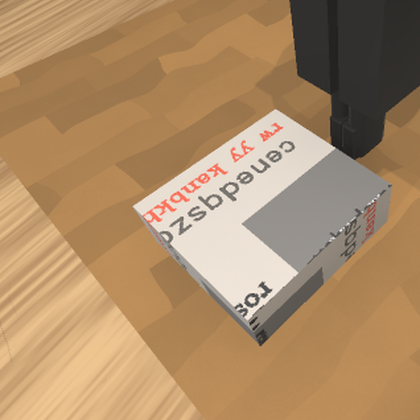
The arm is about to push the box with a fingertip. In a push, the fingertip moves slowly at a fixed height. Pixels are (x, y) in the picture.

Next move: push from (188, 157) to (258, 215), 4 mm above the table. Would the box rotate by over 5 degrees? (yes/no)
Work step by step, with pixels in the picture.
In the picture, it goes mostly right.
The center of mass is at (269, 214). Projected to the push's height, it's at (271, 225).
The push's line passes through the center of mass.
Pushing right, through the center of mass, slides it with almost no turn.
Answer: no
